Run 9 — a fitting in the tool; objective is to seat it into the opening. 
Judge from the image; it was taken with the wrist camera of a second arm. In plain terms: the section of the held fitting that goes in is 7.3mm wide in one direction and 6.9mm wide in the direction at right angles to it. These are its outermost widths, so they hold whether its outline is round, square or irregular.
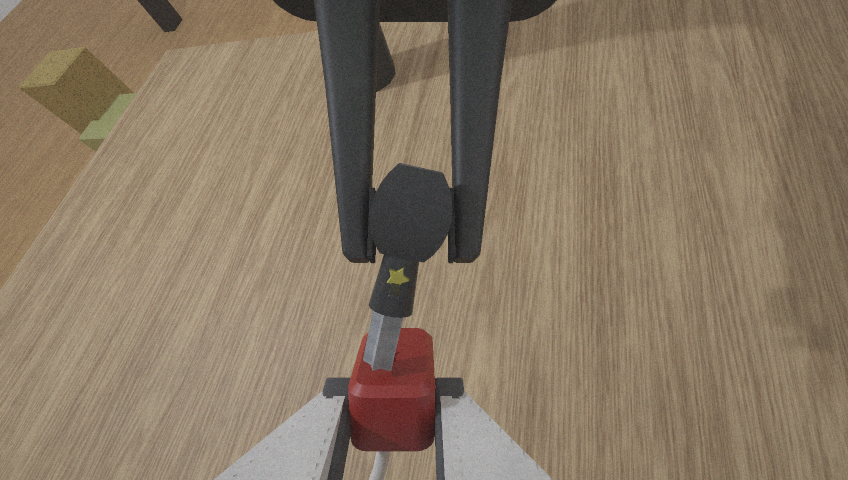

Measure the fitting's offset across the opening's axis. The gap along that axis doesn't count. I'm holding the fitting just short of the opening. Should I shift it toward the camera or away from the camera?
I should shift it away from the camera.

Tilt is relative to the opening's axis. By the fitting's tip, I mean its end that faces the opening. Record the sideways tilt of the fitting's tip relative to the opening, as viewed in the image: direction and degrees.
Left, 12°

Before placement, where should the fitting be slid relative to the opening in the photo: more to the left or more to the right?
It should be slid more to the right.
